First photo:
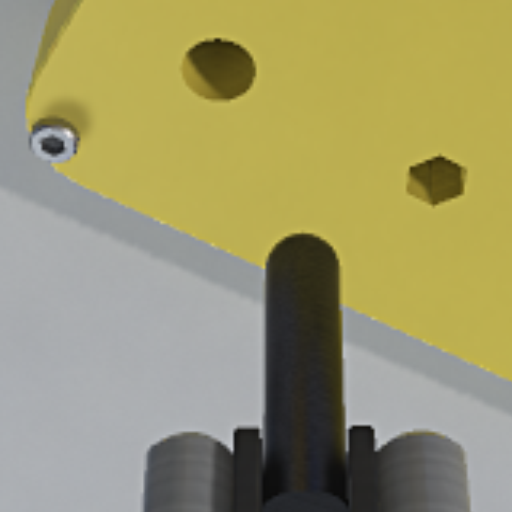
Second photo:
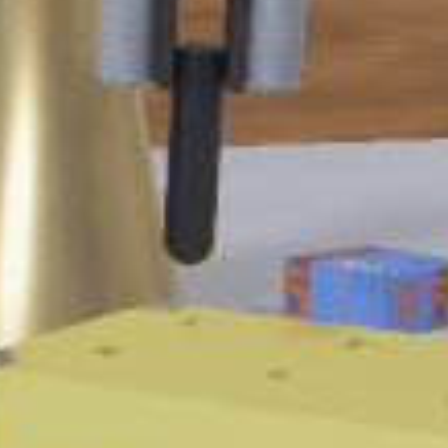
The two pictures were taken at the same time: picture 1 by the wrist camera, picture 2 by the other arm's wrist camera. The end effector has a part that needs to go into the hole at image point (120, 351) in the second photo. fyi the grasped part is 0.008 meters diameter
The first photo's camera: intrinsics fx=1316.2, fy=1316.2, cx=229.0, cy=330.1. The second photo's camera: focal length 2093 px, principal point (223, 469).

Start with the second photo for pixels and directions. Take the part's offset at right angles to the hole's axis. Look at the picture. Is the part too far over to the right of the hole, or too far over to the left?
right

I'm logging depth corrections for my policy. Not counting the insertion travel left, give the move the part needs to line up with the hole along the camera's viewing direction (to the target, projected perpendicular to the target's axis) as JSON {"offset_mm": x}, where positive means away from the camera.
{"offset_mm": 10.5}

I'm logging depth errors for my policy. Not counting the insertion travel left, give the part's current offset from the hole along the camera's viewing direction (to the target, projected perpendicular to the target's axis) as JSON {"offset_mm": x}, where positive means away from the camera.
{"offset_mm": -10.5}

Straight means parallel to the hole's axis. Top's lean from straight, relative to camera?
6° toward the camera.

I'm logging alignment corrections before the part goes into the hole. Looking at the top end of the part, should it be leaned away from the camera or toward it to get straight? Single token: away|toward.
away

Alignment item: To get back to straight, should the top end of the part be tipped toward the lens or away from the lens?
The top end should be tipped 6° away from the lens.
